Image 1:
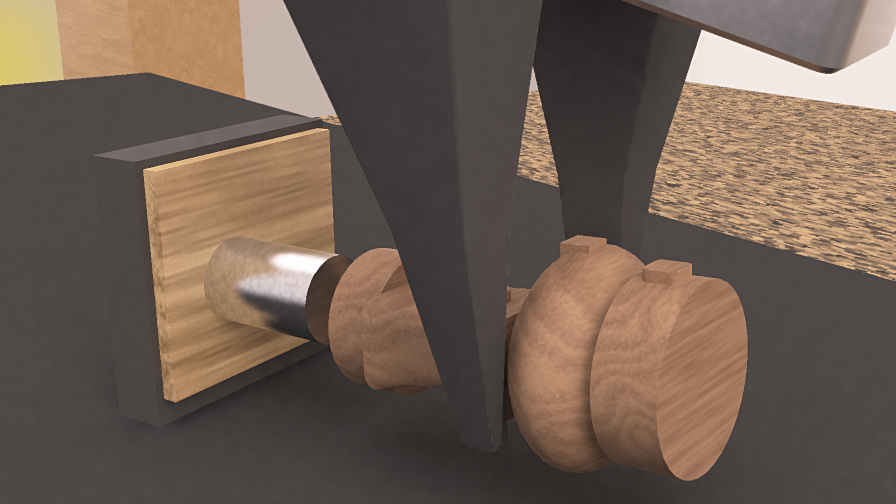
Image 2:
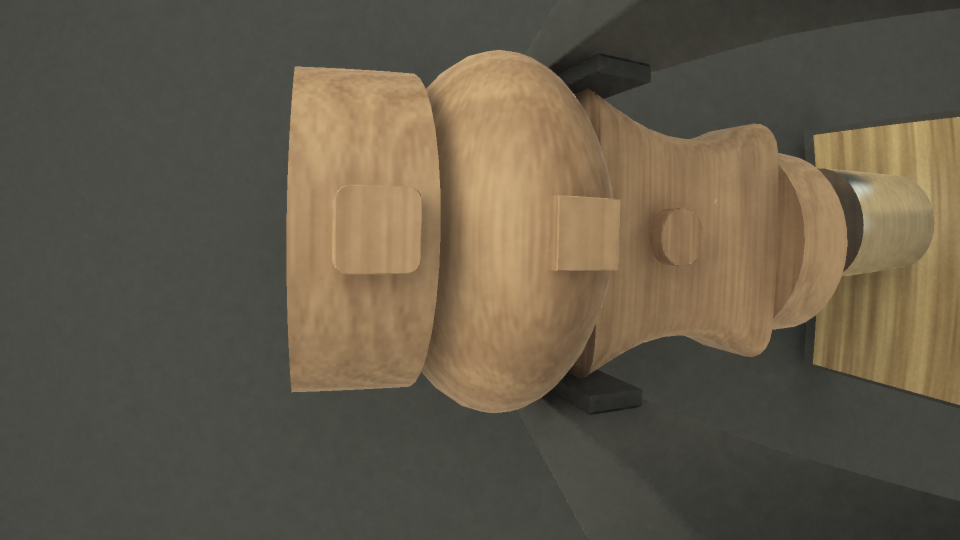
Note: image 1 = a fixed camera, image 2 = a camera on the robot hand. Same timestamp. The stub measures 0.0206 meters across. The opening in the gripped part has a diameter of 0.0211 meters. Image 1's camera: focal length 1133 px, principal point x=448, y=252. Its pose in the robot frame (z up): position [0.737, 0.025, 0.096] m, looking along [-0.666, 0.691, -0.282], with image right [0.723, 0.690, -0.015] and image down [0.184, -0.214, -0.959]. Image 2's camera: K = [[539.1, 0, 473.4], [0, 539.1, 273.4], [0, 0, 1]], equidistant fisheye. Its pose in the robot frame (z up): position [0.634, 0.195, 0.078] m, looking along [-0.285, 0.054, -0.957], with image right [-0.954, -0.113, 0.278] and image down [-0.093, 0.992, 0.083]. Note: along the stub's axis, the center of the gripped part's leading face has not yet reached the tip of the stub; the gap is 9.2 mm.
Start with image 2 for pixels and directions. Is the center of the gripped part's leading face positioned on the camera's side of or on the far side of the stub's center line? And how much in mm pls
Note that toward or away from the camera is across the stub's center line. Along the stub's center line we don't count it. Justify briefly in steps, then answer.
Image 2: leading end at x=777, y=241, stub at x=820, y=223
Image 1: leading end at x=375, y=316, stub at x=334, y=299
Let g be the gap along the axis, d the offset away from image 2's camera, and s the offset downward in image 2
s ≈ 2.9 mm
In image 2 it looks 8.2 mm out along the axis: 0.6 g + 0.8 d - 0.02 s = 8.2
In image 1 it looks 1.7 mm across the axis (down is positive): 0.89 d - 0.46 s = 1.7
Solving: g = 9.2 mm, d = 3.4 mm
Final answer: Far side, 3.4 mm

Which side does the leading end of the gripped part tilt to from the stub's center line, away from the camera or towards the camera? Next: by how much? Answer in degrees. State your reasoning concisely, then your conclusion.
If it were straight, the gripped part would be seen about 42° from end-on
It's seen about 38° from end-on
Its back end leans 42 - 38 = 4° towards the camera, so its leading end points away from the camera
Final answer: Away, 4°

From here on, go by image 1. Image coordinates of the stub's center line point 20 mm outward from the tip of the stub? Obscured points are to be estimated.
x=406, y=315

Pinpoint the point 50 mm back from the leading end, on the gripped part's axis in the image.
x=563, y=352

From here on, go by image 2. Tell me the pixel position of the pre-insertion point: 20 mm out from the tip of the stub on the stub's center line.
x=749, y=225

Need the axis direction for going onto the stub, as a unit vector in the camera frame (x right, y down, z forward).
[0.96, -0.07, 0.27]

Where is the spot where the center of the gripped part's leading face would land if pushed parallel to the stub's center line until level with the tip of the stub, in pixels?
x=807, y=239

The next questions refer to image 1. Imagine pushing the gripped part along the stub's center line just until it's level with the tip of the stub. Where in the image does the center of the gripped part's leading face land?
x=344, y=309

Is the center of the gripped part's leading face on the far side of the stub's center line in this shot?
Yes
